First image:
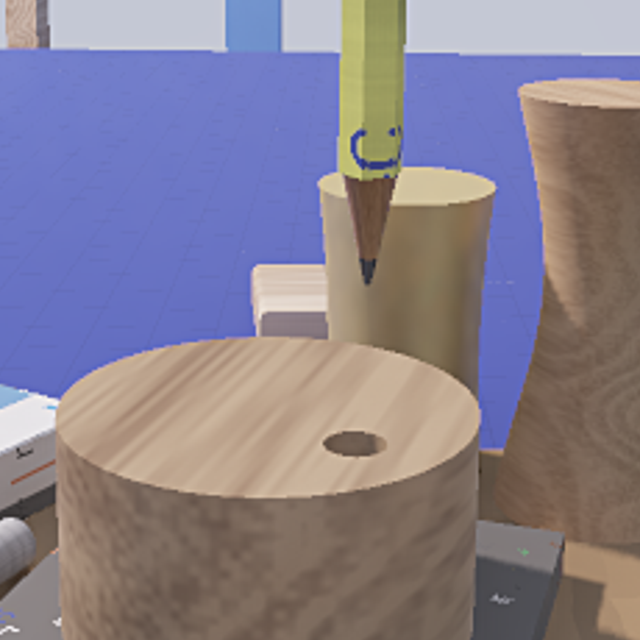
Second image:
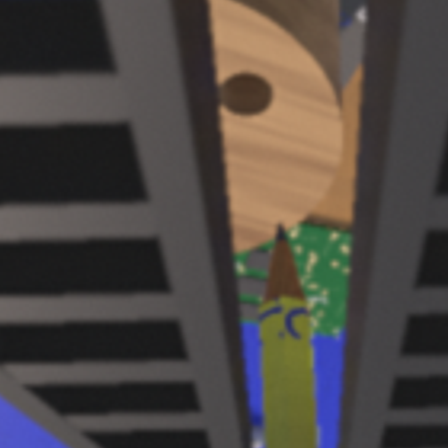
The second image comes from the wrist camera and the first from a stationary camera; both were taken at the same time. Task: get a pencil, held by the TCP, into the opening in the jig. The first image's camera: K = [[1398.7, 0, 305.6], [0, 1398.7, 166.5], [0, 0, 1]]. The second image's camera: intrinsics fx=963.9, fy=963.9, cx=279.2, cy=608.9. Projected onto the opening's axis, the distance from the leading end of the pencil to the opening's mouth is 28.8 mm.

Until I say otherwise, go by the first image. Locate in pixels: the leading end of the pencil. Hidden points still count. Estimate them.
(367, 284)
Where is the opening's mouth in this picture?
(355, 443)
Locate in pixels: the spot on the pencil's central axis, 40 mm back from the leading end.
(373, 27)
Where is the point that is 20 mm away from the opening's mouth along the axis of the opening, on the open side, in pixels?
(357, 326)
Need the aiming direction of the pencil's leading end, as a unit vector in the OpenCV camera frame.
[-0.01, 0.97, 0.24]
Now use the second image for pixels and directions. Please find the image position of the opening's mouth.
(245, 95)
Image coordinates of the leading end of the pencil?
(280, 224)
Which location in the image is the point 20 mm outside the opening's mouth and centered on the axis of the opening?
(245, 185)
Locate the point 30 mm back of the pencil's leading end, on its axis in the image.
(288, 374)
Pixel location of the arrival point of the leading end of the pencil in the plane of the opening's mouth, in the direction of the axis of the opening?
(278, 92)
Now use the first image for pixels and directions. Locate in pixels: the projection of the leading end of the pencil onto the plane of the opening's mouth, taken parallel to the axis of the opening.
(364, 459)
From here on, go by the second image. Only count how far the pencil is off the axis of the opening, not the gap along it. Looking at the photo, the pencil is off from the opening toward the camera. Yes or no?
Yes
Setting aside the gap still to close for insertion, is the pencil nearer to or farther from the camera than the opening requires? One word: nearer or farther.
nearer
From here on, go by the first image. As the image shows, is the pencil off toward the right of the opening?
Yes
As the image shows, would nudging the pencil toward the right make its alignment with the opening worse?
Yes
